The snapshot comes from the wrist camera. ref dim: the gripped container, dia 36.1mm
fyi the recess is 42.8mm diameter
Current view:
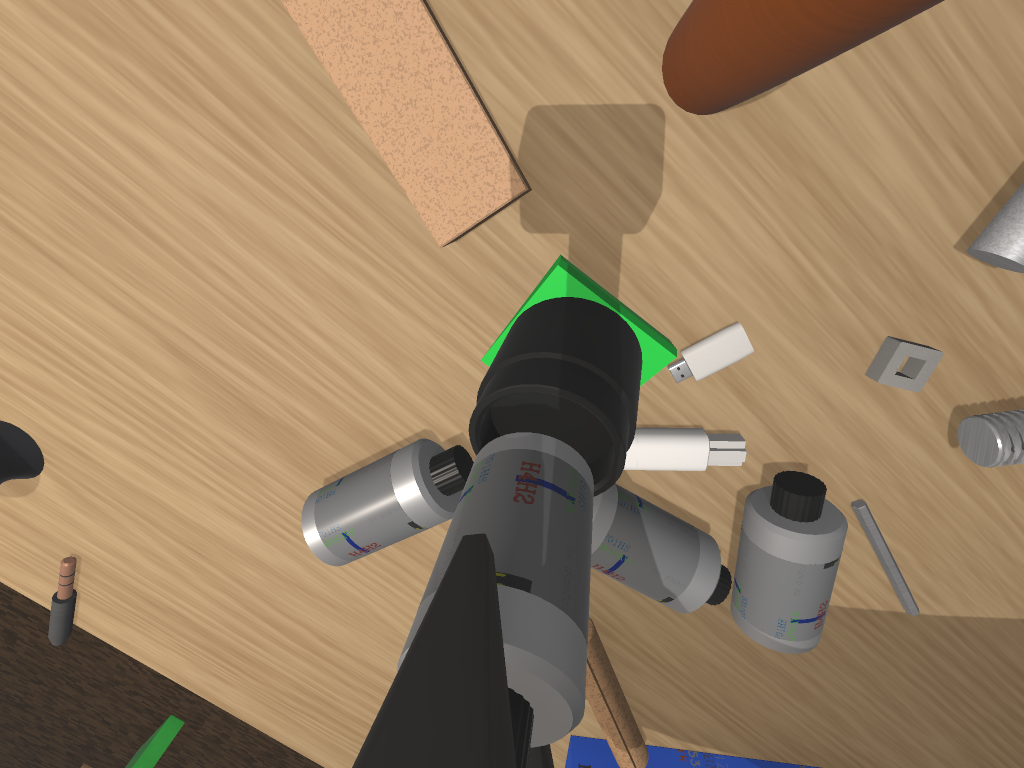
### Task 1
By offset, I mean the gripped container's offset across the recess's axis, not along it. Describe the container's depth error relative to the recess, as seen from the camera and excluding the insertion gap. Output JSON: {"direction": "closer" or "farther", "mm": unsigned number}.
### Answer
{"direction": "farther", "mm": 3}
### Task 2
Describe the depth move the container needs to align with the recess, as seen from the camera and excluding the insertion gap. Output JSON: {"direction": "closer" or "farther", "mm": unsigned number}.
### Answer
{"direction": "closer", "mm": 3}
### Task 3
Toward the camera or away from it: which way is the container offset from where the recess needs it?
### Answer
Away
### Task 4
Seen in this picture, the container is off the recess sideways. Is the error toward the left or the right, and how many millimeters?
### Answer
Toward the left, 1 mm
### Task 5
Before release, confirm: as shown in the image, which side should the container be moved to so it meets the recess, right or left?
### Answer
Right
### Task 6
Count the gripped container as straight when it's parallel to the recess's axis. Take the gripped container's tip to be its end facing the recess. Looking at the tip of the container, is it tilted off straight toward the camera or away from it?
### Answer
Away
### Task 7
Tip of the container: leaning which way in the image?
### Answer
Left
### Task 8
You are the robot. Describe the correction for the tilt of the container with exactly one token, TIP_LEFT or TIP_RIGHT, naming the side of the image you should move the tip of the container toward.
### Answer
TIP_RIGHT
